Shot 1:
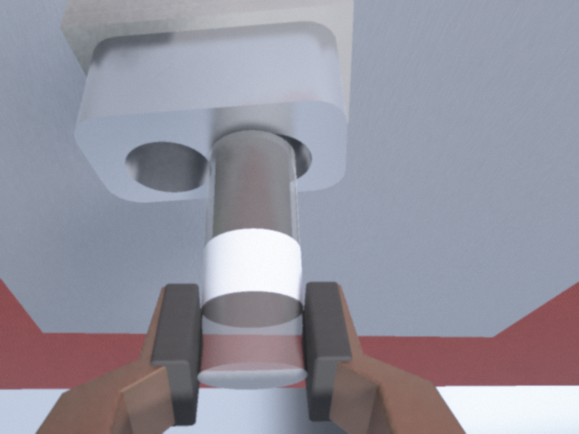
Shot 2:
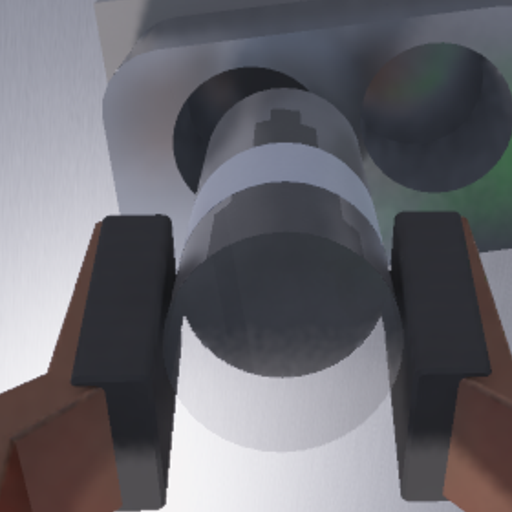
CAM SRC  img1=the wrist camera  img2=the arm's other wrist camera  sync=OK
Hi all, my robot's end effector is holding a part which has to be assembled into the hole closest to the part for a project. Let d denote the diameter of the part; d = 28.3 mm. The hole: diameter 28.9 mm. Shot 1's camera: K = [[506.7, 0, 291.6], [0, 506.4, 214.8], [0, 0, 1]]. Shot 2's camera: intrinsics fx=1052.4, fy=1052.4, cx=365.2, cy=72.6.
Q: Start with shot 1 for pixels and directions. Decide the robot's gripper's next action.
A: Shift the part 5.8 mm right and 3.5 mm to the far side. Then guide it straight in.
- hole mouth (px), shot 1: (269, 161)
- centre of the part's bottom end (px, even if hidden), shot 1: (252, 156)
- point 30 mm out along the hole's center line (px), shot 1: (271, 238)
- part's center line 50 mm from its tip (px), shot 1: (252, 296)
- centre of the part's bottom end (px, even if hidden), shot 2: (283, 161)
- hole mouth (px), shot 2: (252, 143)
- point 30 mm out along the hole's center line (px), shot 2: (246, 197)
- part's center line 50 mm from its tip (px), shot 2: (284, 269)
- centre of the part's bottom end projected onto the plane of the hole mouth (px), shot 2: (283, 160)
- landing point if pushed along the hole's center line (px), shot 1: (252, 155)
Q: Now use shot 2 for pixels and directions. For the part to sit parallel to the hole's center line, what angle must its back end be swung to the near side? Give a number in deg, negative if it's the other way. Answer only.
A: 0.0
